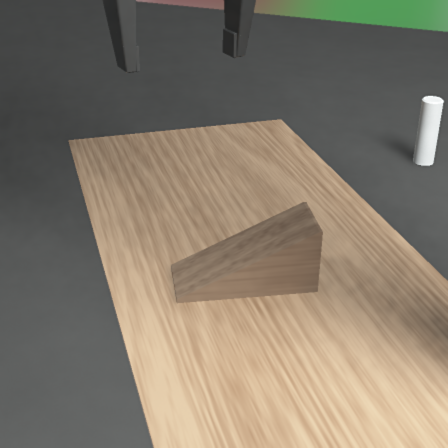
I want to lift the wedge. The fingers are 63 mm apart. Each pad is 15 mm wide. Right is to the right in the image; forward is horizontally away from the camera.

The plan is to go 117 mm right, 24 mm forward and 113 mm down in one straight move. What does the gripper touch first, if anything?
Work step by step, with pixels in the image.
Path of the gripper's tip: (183, 62) to (350, 208)
Height above the table: 148 mm to 36 mm
After 149 mm, a finger hits the wedge at (305, 210).
Answer: The wedge
